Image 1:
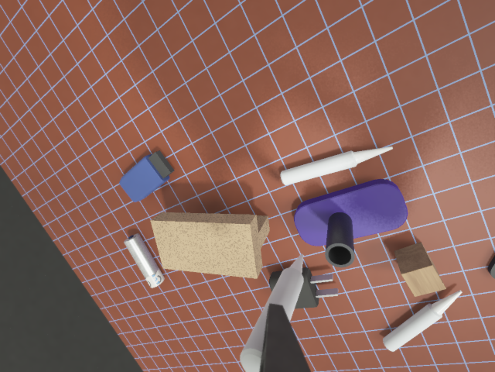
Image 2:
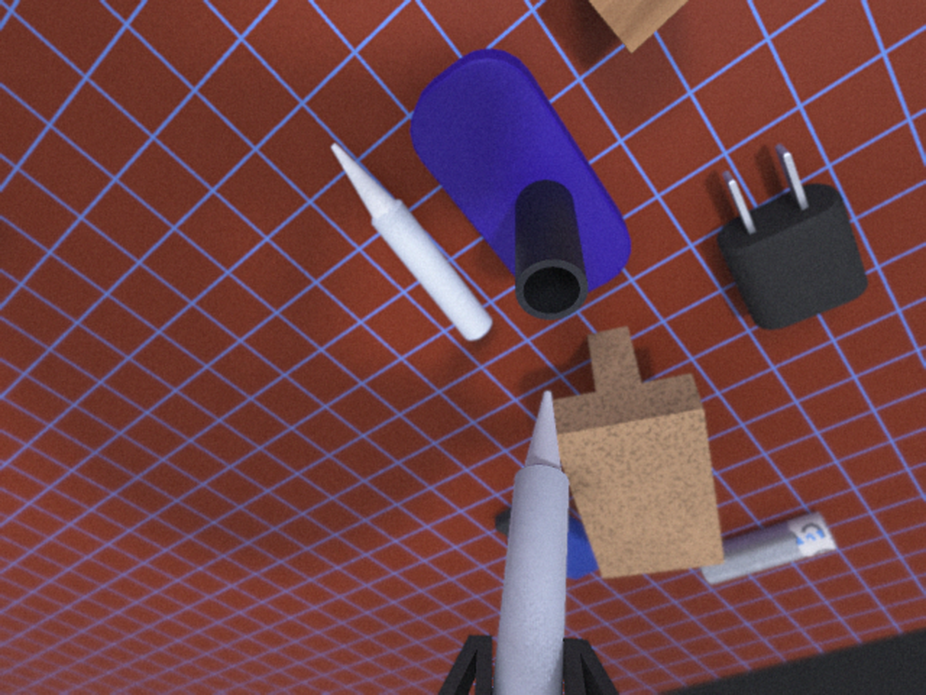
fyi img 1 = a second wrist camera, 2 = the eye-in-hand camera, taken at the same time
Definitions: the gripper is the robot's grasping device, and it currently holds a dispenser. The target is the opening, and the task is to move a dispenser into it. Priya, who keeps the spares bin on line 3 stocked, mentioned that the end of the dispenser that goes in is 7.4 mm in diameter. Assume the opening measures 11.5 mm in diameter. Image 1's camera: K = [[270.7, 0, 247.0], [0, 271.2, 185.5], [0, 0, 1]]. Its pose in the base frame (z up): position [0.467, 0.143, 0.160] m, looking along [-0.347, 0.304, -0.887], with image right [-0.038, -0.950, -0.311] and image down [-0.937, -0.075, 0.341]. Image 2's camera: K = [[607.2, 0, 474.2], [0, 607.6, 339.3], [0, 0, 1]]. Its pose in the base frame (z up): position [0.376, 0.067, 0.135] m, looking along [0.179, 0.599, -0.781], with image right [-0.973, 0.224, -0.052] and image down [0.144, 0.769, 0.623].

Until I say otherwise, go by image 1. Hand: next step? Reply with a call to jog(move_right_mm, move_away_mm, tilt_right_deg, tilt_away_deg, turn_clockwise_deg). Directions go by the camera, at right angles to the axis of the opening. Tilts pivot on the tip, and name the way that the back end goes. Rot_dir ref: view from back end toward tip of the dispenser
jog(18.4, 3.2, 4, 6, 0)
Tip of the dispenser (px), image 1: (301, 255)
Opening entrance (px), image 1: (339, 255)
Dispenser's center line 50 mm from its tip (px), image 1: (272, 323)
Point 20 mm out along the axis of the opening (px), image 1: (339, 280)
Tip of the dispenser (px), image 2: (547, 393)
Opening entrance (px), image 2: (551, 290)
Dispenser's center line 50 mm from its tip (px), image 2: (530, 642)
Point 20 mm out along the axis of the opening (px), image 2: (556, 353)
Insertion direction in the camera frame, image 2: [0.05, -0.62, 0.78]
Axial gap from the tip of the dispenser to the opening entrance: 11 mm
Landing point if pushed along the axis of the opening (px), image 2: (545, 360)
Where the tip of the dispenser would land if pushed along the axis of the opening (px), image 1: (304, 244)
